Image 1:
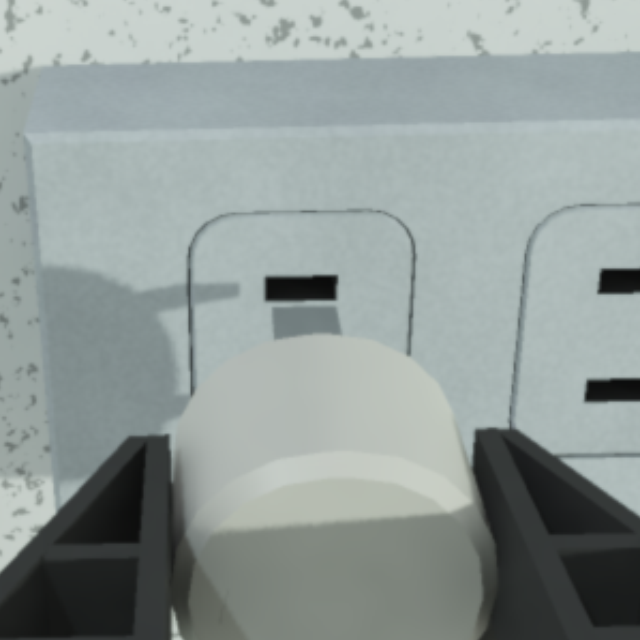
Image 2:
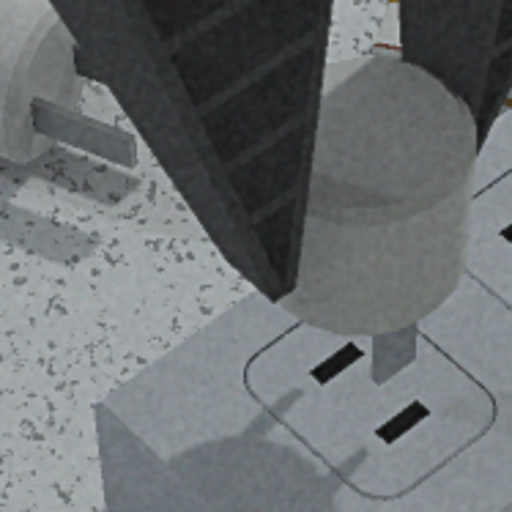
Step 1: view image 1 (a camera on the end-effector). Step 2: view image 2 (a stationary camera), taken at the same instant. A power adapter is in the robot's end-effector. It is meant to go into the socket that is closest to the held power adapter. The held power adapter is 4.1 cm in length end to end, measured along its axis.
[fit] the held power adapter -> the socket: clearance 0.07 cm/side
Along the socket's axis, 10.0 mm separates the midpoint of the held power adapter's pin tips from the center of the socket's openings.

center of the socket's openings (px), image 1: [300, 344]
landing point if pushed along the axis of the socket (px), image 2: [358, 385]
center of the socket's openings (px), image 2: [369, 392]
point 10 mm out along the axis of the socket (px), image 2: [371, 347]
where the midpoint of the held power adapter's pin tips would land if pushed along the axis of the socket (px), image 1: [296, 328]

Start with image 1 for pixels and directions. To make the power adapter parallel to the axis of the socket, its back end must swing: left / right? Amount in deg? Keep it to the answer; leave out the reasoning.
0°

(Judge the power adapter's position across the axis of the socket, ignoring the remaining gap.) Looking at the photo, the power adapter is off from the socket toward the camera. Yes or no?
Yes

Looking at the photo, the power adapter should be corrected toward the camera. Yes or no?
No

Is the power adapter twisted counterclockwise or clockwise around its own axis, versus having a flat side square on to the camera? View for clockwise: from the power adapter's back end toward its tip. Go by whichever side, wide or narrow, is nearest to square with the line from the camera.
clockwise
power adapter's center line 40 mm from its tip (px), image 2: [365, 135]

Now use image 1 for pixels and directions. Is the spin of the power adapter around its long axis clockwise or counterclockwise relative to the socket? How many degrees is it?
0°

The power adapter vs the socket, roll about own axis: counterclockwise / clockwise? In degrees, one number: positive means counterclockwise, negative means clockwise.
0
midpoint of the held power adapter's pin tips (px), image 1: [302, 370]
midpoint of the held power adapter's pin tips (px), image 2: [359, 340]
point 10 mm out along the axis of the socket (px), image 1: [306, 386]
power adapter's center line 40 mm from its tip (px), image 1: [334, 593]
